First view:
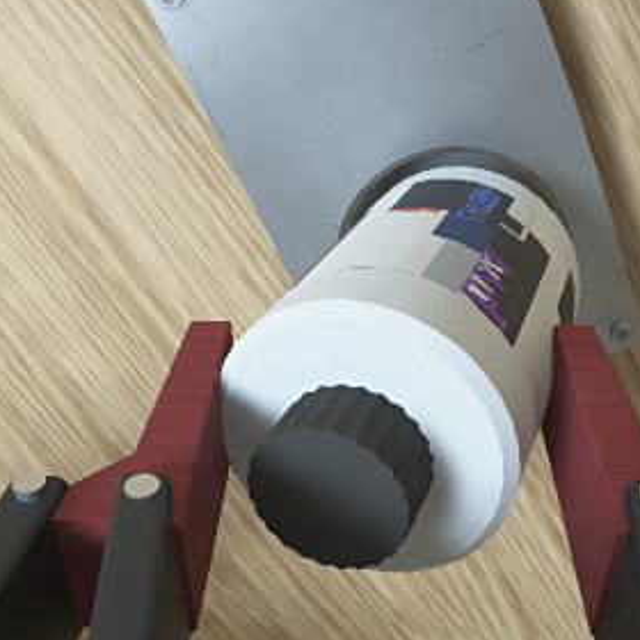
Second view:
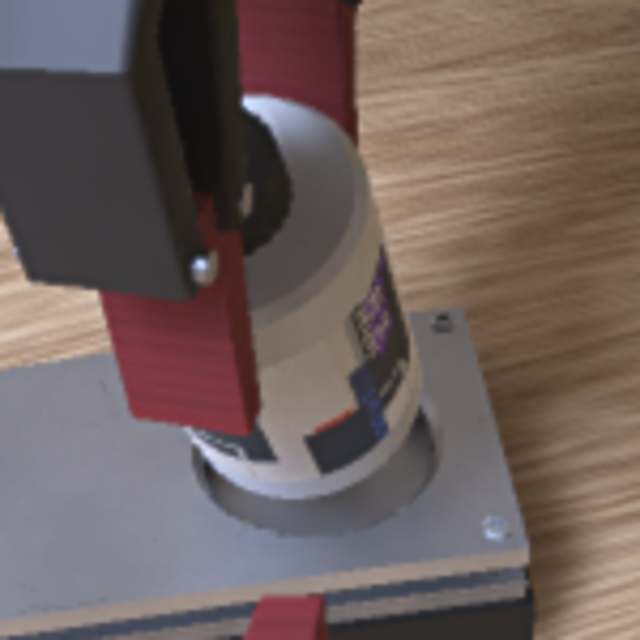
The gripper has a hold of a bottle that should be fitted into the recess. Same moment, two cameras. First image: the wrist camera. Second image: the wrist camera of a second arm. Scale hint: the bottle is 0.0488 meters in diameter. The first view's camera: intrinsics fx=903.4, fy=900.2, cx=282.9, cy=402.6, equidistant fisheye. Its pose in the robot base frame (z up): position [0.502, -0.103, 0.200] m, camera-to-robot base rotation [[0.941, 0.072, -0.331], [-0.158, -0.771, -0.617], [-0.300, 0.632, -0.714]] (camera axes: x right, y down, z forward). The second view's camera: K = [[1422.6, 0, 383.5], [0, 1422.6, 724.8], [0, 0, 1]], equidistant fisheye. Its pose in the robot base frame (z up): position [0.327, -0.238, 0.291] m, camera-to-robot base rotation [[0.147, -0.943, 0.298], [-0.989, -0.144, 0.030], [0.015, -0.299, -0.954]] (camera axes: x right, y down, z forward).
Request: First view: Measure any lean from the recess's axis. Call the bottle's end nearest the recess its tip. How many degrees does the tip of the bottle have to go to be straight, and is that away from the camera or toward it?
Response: 7.5°, toward the camera

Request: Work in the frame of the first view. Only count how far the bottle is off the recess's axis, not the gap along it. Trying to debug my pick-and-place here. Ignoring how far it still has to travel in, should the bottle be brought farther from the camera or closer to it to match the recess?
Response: Farther

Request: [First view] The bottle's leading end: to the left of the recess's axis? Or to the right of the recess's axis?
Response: right

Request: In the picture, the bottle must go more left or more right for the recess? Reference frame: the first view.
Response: More left

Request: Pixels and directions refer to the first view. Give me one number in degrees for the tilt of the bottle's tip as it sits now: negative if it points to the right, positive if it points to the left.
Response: -17.9°

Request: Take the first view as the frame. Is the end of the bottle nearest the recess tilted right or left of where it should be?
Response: right
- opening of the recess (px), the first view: (455, 258)
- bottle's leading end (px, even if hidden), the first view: (468, 273)
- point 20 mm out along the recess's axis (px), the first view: (463, 301)
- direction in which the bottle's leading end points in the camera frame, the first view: [0.40, -0.50, 0.77]
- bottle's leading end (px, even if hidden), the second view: (305, 393)
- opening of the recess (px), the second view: (317, 439)
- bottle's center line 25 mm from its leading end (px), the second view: (279, 336)
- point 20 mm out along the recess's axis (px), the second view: (311, 372)
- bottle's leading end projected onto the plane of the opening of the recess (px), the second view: (309, 432)
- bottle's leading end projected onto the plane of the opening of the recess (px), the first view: (462, 250)
